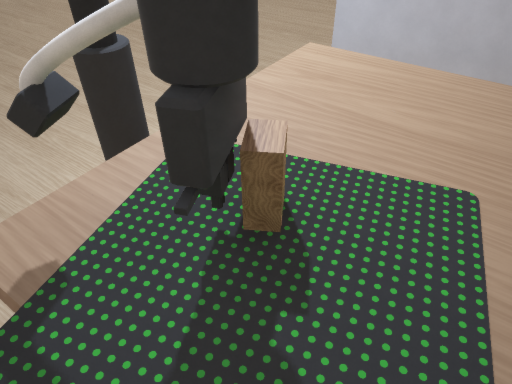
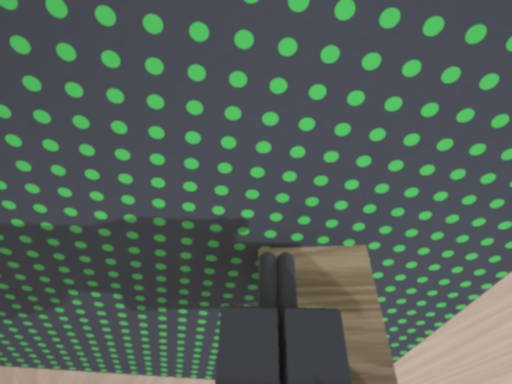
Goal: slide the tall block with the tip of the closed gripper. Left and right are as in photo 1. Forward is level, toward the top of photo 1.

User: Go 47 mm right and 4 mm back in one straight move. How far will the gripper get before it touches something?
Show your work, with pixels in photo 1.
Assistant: Path of the gripper's tip: (218, 204) to (276, 207)
Height above the table: 18 mm to 18 mm
After 3 mm, the body of the gripper hits the tall block at (248, 121).
Answer: About 3 mm
